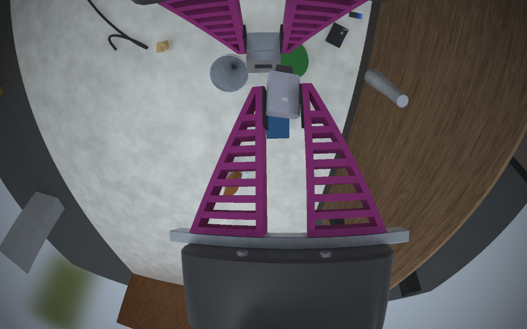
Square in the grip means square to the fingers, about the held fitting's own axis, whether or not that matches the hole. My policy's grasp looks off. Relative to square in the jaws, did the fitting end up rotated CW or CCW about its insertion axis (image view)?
CW
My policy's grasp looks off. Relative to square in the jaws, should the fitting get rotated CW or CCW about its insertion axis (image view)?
CCW
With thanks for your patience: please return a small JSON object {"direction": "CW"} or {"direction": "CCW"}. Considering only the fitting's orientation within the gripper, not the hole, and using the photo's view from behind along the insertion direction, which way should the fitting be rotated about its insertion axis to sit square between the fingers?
{"direction": "CCW"}
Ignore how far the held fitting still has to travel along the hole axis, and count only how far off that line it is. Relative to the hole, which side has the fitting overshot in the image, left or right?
Right
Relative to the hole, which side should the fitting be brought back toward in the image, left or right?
Left
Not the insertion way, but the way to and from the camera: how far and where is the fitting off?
15.4 mm too close to the camera
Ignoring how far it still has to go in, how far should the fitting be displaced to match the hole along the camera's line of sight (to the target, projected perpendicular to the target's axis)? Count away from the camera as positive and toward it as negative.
+15.4 mm
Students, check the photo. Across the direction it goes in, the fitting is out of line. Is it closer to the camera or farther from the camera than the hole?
Closer
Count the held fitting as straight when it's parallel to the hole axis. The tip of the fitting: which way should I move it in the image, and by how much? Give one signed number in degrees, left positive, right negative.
4°
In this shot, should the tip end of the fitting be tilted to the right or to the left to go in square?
It should be tilted to the left.
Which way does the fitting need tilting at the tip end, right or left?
Left
